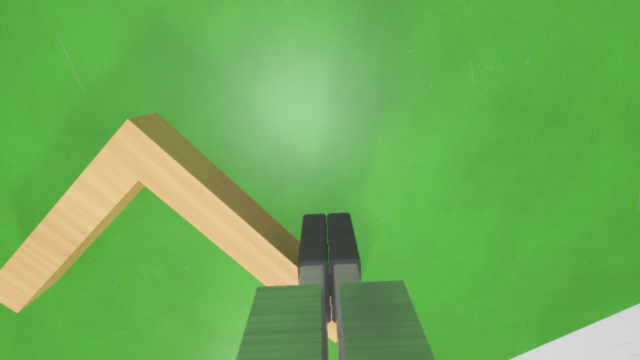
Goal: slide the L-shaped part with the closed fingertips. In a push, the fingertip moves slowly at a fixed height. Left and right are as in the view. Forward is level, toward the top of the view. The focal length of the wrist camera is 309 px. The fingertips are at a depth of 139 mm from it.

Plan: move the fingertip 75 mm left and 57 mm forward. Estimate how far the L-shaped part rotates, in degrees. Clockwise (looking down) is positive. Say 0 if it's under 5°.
0
